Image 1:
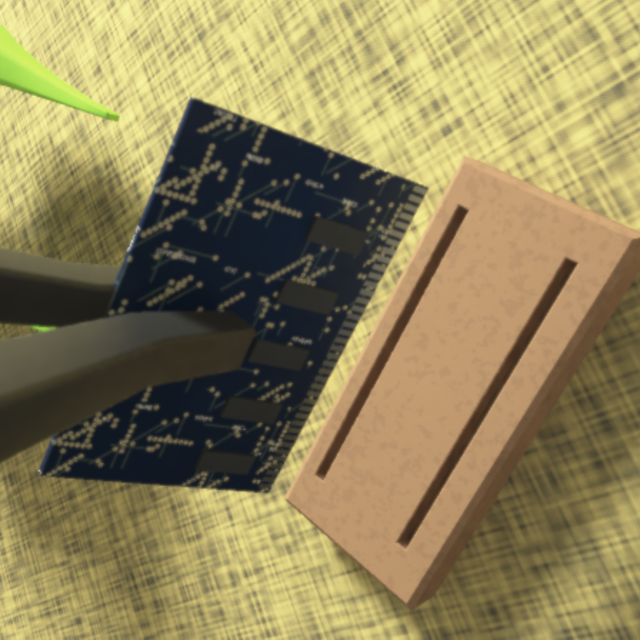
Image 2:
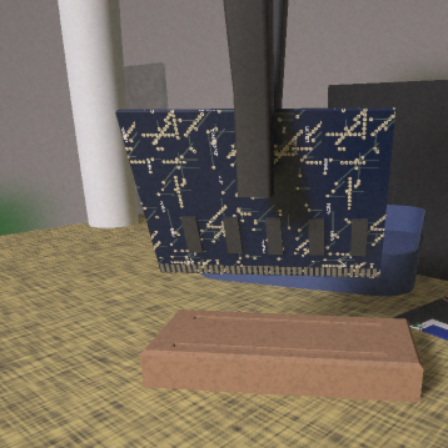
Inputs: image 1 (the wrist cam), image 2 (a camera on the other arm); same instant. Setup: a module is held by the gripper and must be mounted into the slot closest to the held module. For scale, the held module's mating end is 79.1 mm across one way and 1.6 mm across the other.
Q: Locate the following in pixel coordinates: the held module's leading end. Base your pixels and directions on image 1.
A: (341, 349)

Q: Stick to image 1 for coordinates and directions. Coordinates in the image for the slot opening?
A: (386, 351)

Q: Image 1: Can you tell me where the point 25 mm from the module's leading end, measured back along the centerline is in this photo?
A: (252, 331)

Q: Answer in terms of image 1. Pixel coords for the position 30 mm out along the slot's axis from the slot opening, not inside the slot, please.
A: (324, 357)

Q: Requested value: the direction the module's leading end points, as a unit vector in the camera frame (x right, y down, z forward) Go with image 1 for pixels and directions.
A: [0.84, 0.19, 0.51]

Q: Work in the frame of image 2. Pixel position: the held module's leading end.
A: (268, 274)

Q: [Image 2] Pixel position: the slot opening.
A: (277, 349)

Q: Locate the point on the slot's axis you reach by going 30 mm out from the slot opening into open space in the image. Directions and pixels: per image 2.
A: (277, 273)

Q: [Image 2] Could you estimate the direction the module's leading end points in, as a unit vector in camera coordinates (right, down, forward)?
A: [0.04, 0.76, 0.65]

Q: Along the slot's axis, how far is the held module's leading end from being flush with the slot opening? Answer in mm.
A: 28.9 mm

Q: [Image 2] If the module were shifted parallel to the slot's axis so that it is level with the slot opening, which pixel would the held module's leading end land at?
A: (269, 346)

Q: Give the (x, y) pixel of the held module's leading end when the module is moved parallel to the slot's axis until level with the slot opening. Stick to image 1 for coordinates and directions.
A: (400, 345)

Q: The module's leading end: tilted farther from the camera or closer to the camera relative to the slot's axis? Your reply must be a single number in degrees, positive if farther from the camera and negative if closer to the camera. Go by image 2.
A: 19.8

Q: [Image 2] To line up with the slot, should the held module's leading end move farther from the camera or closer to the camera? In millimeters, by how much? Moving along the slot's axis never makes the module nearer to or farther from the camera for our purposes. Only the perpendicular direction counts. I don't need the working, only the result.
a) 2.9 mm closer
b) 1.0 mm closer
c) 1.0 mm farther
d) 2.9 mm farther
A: a

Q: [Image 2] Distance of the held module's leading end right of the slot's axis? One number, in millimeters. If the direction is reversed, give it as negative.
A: -3.1

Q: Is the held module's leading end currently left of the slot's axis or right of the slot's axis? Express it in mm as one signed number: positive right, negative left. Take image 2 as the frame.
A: -3.1
